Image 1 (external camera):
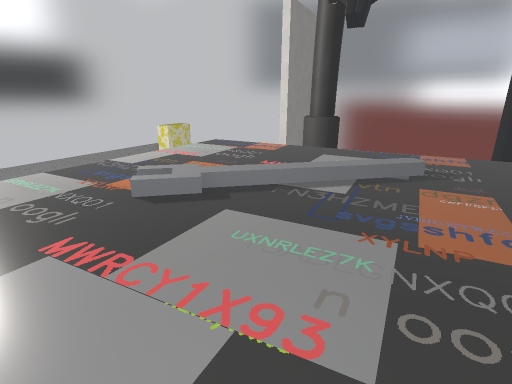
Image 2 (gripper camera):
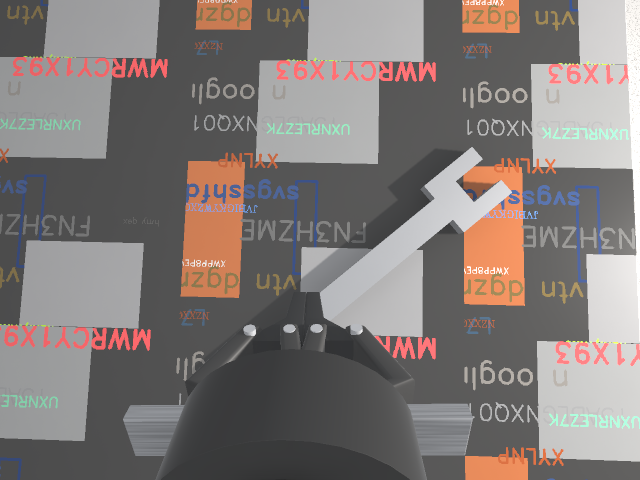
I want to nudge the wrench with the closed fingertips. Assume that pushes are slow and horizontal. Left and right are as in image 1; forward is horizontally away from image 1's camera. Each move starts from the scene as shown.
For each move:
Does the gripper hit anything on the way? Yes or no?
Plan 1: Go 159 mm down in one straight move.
Yes
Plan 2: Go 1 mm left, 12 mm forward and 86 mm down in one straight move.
No
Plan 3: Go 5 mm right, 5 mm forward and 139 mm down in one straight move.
Yes
